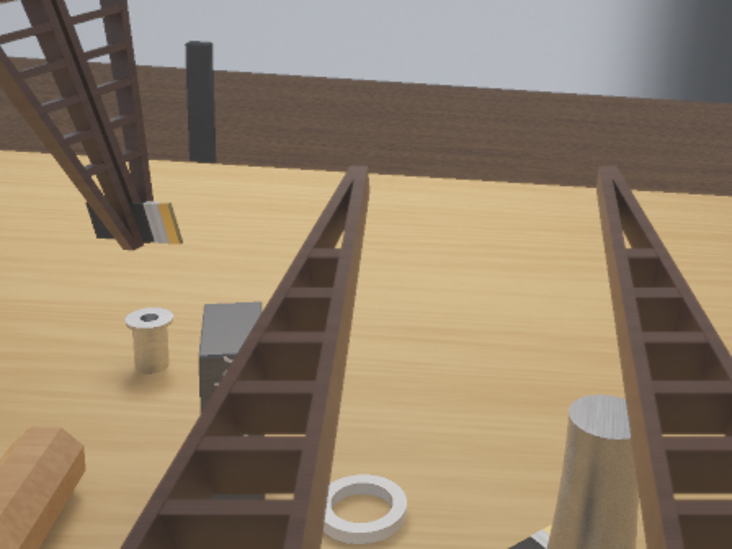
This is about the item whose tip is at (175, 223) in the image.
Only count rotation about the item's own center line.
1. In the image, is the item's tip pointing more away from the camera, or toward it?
toward
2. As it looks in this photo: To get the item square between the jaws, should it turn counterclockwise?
yes
